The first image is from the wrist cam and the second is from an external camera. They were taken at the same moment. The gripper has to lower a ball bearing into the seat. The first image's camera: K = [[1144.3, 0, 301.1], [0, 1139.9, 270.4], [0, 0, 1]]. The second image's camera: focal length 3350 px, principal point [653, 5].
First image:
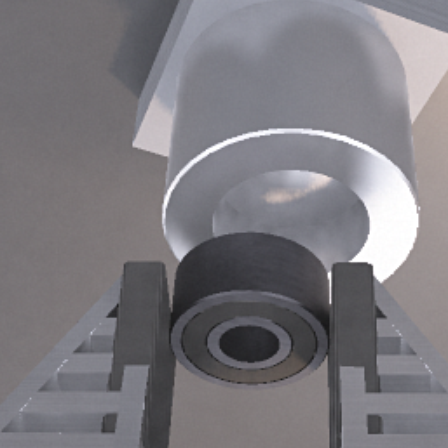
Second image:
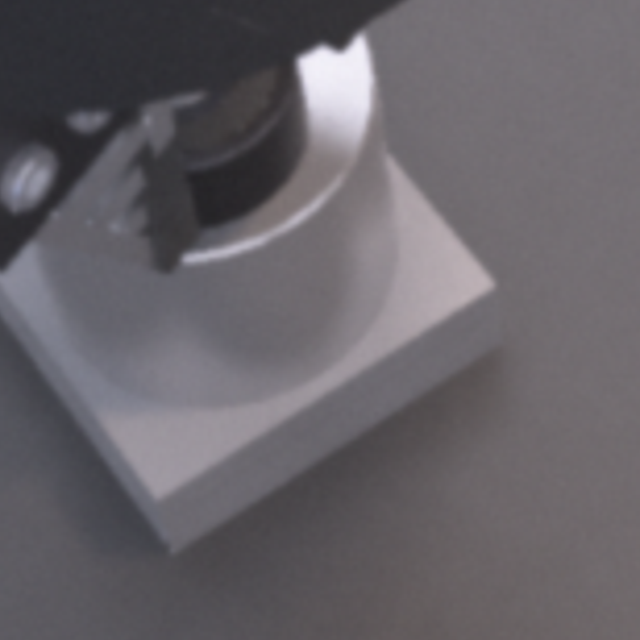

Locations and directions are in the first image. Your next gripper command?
Shift the ball bearing 5.2 mm right and 5.6 mm toward the camera. Then push it straight in.
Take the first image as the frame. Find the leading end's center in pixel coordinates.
[252, 284]
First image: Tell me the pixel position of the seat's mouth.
[291, 227]
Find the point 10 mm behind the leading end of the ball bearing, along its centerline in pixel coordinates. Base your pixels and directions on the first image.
[249, 342]
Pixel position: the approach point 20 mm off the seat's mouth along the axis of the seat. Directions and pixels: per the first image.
[290, 343]
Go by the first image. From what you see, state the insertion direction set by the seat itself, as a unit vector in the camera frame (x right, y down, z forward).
[0.00, -0.75, 0.66]
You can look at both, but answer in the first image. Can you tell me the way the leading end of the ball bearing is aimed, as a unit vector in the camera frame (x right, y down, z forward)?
[0.01, -0.75, 0.66]
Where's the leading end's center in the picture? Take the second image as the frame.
[192, 129]
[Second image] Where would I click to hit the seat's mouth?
[184, 95]
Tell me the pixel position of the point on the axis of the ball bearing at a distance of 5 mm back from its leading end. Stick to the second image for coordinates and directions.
[184, 99]
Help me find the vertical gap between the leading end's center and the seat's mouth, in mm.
5.6 mm
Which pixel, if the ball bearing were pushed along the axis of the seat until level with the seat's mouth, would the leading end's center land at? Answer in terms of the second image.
[200, 163]
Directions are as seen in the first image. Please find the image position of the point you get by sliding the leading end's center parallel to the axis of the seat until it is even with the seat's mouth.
[253, 254]
